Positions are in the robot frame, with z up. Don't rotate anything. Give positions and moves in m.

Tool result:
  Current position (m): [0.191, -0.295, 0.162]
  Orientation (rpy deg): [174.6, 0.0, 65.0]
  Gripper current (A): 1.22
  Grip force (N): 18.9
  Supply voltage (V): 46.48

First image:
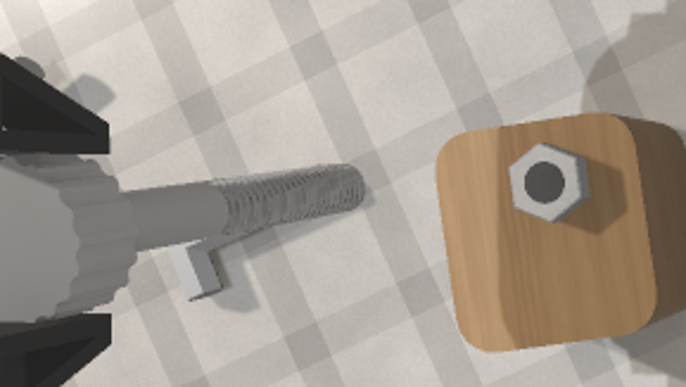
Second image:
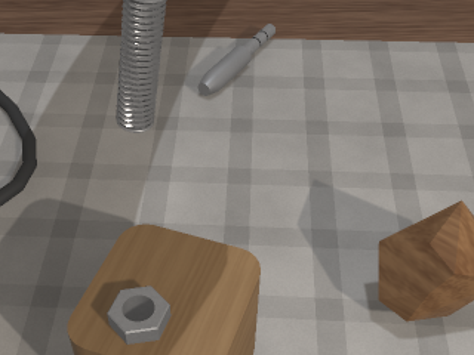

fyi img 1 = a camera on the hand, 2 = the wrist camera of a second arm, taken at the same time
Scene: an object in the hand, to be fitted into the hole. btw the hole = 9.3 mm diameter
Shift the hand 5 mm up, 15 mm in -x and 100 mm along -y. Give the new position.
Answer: [0.176, -0.395, 0.167]

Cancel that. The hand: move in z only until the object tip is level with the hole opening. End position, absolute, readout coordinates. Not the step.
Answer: [0.191, -0.295, 0.095]

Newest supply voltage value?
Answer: 46.48 V
